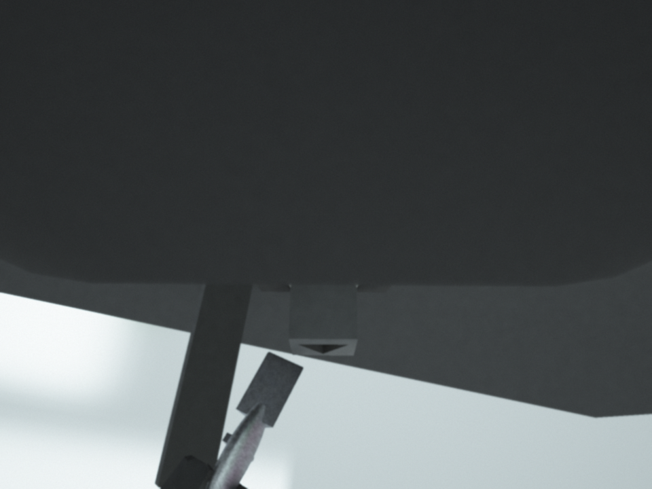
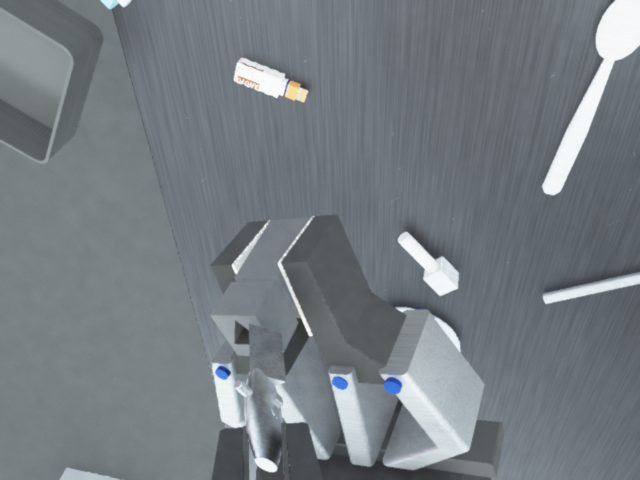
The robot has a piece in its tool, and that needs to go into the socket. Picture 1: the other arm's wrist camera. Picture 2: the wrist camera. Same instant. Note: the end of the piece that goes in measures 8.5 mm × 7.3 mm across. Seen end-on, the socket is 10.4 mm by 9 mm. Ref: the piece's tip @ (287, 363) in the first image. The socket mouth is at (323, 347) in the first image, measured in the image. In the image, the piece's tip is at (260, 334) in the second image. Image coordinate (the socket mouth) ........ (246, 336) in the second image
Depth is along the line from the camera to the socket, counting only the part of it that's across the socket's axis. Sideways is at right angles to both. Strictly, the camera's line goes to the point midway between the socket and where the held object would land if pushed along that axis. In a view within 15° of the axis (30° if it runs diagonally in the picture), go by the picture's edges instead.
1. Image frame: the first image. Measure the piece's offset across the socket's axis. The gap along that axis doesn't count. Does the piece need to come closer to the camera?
Yes.
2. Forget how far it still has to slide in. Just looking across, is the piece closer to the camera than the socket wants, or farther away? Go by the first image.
farther away
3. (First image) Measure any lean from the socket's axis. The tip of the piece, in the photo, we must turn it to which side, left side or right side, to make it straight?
left
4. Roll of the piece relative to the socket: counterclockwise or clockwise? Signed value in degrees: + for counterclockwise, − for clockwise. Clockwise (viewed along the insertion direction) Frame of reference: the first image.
5
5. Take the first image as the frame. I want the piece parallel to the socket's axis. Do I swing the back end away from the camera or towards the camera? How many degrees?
7° away
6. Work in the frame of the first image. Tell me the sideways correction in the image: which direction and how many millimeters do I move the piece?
Right, 7.3 mm
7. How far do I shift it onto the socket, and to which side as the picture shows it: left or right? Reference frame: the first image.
7.3 mm to the right
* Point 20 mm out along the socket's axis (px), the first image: (322, 451)
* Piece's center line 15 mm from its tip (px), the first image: (251, 429)
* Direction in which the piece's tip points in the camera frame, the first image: [0.44, -0.77, 0.47]
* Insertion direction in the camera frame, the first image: [0.01, -0.92, 0.40]
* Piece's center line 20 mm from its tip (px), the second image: (263, 411)
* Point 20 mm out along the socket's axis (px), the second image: (206, 407)
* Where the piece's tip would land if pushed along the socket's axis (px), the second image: (264, 326)
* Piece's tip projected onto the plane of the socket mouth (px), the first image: (287, 351)
